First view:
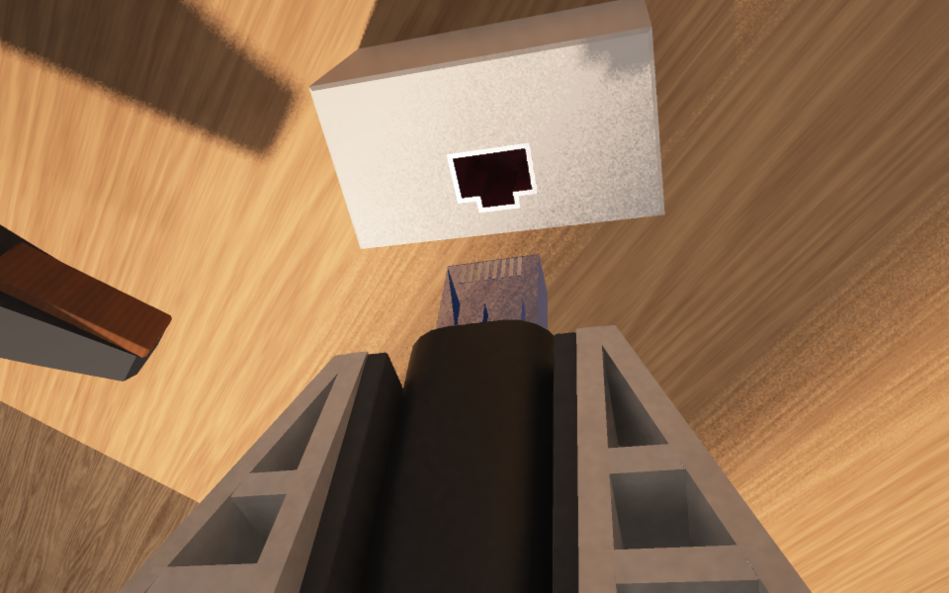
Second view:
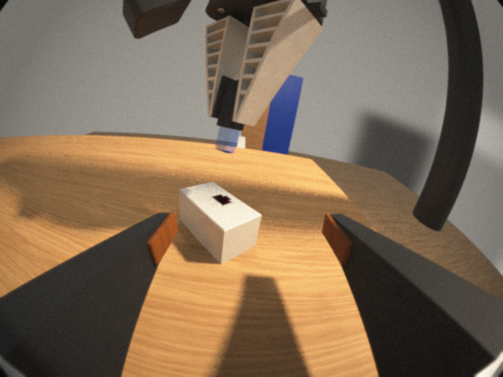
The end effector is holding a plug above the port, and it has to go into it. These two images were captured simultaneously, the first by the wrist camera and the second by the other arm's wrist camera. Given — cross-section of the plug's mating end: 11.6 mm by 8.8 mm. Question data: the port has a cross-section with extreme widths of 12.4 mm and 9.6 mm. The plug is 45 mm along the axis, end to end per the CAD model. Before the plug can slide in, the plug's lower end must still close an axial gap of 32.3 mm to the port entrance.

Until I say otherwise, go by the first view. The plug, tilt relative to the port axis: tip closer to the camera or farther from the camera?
Closer
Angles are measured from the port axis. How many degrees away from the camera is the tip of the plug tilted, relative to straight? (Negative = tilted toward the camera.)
-7°
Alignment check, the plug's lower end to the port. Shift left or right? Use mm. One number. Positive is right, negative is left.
-5
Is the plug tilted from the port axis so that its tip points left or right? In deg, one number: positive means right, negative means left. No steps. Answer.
-6
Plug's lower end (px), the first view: (498, 279)
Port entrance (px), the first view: (492, 173)
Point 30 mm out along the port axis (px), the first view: (461, 261)
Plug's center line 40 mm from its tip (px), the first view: (467, 582)
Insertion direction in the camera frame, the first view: [0.16, -0.53, 0.83]
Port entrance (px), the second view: (221, 199)
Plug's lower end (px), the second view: (224, 151)
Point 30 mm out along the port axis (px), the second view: (226, 157)
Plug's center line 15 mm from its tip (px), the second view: (229, 128)
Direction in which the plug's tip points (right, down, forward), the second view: [-0.24, 0.93, 0.29]
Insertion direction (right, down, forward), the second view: [-0.16, 0.89, 0.43]
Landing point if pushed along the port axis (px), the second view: (219, 195)
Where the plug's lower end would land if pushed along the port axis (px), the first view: (523, 180)
